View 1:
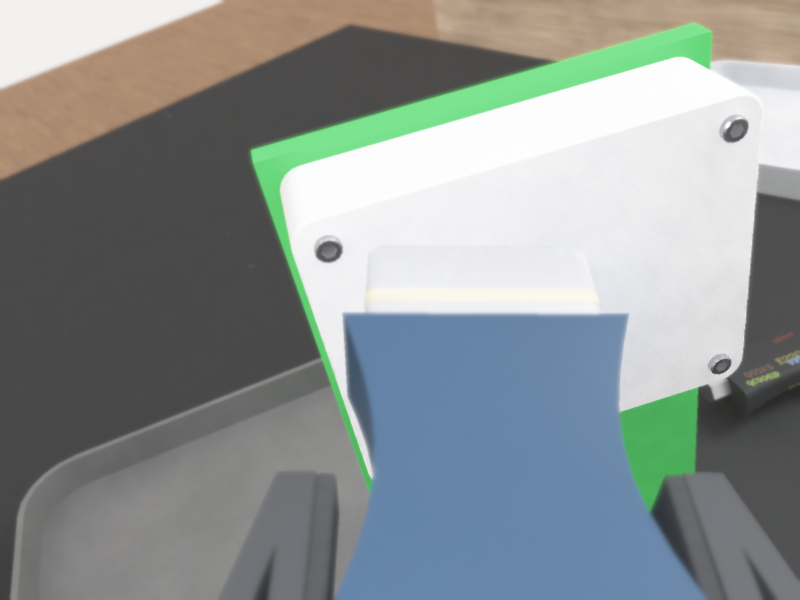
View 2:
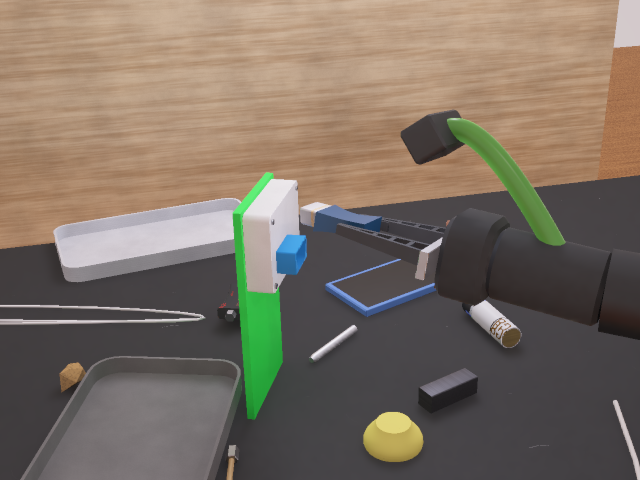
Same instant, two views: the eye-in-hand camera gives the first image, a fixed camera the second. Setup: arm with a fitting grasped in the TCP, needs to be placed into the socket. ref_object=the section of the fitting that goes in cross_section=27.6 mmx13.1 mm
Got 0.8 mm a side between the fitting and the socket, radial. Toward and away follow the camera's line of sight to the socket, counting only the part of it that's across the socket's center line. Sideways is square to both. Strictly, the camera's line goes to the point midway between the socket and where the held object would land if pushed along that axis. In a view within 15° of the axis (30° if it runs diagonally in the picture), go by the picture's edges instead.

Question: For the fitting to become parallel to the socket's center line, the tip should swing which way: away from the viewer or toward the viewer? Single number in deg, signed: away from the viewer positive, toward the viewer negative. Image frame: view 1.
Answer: 1.6
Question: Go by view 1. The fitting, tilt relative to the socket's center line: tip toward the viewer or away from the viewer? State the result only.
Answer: Toward
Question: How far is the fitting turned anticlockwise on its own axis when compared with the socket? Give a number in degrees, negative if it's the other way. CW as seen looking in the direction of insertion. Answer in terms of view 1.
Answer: -11.5
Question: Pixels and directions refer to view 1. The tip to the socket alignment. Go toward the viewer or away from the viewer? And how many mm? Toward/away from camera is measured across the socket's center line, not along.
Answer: 36 mm away
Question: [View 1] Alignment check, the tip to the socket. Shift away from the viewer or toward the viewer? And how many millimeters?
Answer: 36 mm away
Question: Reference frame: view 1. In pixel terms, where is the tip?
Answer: (472, 282)
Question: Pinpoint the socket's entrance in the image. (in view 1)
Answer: (518, 425)
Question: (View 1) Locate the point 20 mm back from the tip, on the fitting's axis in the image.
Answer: (485, 396)
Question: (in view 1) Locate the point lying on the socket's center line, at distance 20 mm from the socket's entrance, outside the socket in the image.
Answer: (564, 518)
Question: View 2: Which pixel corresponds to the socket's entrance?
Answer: (301, 255)
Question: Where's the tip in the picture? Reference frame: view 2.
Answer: (307, 213)
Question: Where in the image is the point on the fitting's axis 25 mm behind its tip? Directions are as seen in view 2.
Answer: (338, 221)
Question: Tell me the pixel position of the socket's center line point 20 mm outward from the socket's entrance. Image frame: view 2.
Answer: (327, 257)
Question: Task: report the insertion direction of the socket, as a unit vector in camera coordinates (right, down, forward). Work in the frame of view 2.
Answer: [-0.97, -0.07, 0.21]
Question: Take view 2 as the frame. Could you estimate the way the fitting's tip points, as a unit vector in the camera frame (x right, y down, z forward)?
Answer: [-0.89, -0.24, 0.38]
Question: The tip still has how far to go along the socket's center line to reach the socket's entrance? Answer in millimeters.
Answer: 7 mm
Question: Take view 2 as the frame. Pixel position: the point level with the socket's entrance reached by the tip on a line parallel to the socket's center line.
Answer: (298, 212)
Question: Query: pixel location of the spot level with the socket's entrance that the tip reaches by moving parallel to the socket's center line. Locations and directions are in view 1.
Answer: (458, 257)
